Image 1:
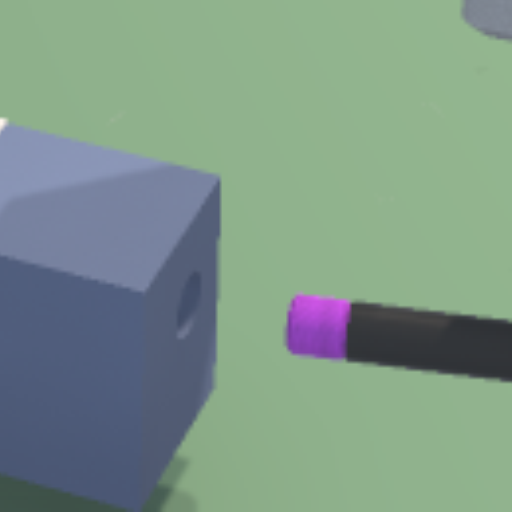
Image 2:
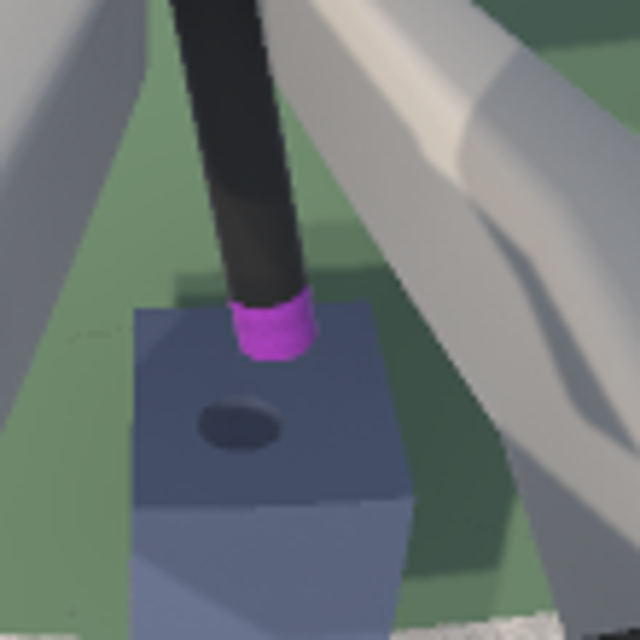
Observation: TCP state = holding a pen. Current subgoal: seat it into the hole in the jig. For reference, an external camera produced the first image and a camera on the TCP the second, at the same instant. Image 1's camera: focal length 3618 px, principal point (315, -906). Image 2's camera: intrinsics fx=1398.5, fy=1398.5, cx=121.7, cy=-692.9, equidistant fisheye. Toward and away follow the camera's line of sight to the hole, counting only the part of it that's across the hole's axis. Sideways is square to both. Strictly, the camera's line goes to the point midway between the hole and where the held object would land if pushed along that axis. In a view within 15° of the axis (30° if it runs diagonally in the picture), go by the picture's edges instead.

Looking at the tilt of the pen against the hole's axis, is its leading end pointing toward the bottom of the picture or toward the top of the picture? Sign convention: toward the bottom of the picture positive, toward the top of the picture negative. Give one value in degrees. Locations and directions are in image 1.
7
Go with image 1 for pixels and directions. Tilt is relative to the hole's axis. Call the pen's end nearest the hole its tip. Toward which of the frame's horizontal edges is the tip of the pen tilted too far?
Toward the bottom edge
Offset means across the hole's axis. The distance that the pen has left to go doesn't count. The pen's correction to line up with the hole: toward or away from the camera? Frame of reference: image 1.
Away
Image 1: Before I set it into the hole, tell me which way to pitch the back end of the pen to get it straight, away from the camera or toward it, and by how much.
Toward the camera by 7°
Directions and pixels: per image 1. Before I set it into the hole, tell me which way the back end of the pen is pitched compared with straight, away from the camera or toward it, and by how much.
Away from the camera by 7°
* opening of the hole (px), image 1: (189, 304)
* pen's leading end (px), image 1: (289, 323)
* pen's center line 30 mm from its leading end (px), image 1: (464, 345)
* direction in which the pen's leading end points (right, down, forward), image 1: [-0.99, -0.07, 0.15]
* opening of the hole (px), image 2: (240, 424)
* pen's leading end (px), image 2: (278, 341)
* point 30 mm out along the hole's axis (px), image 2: (248, 263)
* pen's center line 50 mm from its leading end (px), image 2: (219, 22)
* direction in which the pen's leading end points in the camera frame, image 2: [0.17, 0.98, -0.01]
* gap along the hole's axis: 20 mm
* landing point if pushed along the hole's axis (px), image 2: (271, 444)
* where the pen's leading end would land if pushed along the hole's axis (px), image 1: (181, 295)
